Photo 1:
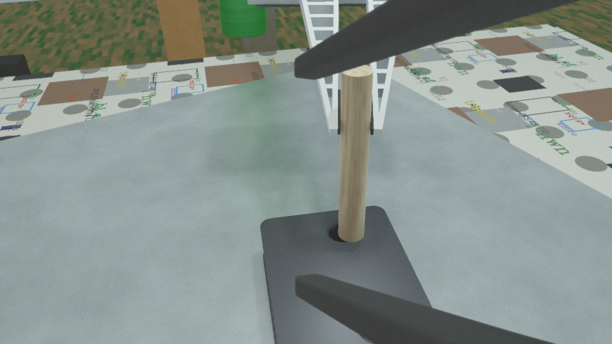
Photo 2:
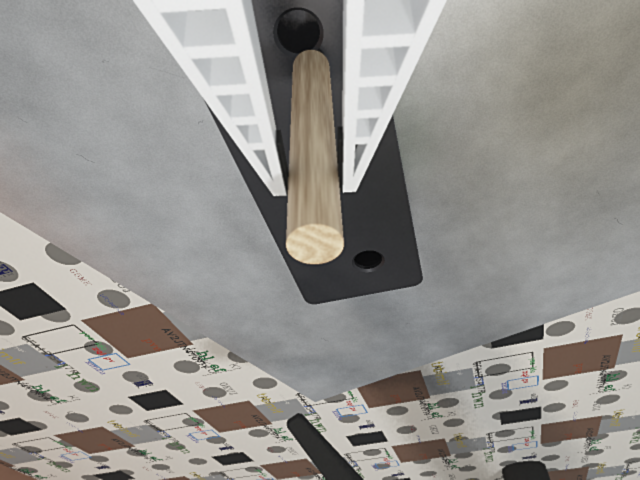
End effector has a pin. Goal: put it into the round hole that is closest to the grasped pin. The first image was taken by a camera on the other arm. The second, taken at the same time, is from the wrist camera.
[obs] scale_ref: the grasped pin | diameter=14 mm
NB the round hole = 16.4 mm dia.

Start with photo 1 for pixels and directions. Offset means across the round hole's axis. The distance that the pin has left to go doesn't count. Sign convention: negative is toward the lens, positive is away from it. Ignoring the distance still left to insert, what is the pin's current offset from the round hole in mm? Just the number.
-10
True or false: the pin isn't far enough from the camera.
True
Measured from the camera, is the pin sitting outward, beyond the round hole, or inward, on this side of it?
Inward
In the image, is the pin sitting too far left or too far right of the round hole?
Right
